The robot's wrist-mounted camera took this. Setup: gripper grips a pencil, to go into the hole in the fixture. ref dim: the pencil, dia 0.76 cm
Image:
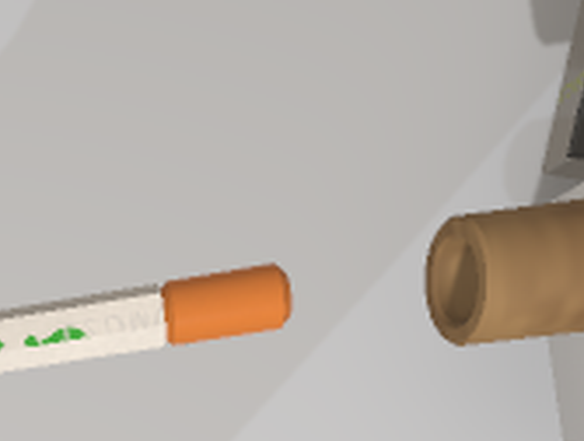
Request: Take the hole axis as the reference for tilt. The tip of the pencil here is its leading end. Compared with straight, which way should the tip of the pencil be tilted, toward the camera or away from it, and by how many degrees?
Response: Away from the camera, 6.5°

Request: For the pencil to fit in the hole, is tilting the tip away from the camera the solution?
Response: Yes

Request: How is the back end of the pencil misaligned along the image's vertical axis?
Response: Tilted down

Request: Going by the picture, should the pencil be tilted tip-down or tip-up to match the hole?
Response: tip-down

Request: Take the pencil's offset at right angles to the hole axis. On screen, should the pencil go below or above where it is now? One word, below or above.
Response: below
